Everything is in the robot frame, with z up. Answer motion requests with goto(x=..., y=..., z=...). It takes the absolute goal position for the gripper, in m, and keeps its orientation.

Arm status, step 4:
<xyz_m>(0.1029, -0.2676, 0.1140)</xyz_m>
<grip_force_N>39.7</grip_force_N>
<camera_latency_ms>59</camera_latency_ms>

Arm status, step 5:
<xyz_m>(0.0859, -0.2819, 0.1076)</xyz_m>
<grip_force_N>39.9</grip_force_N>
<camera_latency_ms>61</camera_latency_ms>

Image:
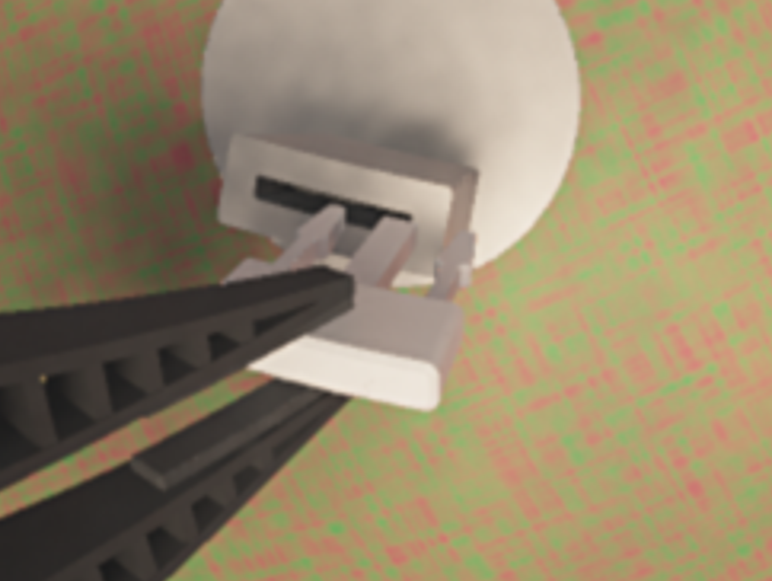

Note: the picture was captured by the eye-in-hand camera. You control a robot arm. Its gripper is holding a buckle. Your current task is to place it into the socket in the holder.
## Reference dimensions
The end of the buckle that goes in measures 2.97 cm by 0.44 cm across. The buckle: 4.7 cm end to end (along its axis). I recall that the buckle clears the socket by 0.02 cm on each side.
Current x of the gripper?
0.0859 m

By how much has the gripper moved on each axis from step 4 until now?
(-0.0170, -0.0143, -0.0064)

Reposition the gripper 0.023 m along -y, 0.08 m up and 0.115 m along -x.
goto(x=-0.0291, y=-0.3049, z=0.1876)
